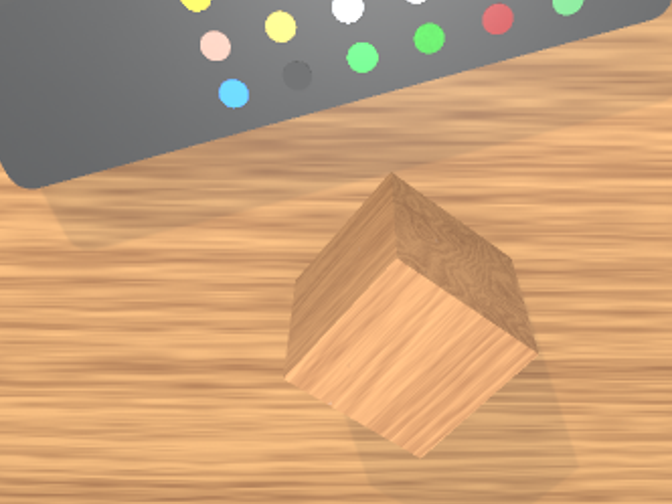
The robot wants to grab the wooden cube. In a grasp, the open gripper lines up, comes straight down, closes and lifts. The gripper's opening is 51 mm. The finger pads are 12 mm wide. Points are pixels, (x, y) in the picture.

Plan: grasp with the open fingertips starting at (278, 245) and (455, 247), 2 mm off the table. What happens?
A finger hits the wooden cube on the way in.
